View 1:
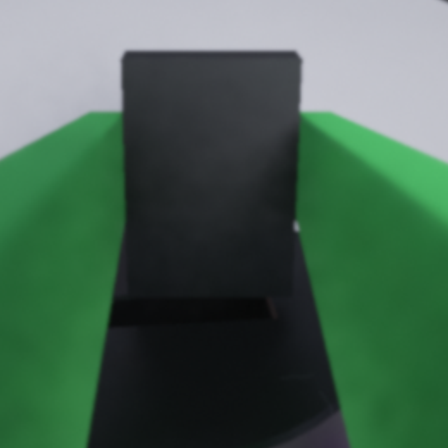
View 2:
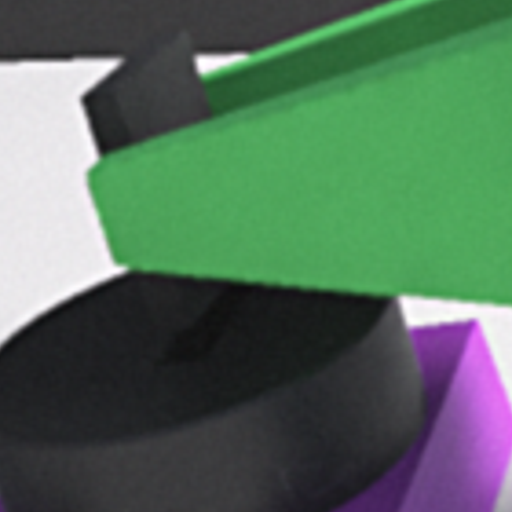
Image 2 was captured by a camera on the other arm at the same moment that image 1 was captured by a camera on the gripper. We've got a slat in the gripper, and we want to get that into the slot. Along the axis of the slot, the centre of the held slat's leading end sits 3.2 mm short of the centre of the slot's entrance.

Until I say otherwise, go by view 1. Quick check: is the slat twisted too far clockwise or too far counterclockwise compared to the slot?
clockwise

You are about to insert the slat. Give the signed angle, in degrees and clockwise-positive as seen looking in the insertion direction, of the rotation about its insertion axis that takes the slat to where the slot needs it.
-5°

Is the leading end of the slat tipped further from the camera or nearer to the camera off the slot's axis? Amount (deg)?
0 deg

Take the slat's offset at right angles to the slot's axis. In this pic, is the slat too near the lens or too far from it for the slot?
Too far

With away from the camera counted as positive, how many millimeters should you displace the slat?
-1 mm

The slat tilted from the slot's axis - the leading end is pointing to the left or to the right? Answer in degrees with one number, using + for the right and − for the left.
0
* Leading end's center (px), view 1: (209, 286)
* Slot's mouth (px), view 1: (185, 307)
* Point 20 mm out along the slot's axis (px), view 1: (185, 201)
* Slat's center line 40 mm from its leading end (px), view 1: (211, 64)
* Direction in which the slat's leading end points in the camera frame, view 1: [0.00, 0.97, 0.25]
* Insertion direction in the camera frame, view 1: [0.00, 0.97, 0.25]
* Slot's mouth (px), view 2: (208, 319)
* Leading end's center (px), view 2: (206, 291)
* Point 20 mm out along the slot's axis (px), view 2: (174, 211)
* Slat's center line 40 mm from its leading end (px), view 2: (137, 72)
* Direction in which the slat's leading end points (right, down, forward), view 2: [0.26, 0.91, 0.33]
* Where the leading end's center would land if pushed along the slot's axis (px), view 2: (211, 308)
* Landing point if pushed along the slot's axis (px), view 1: (209, 302)
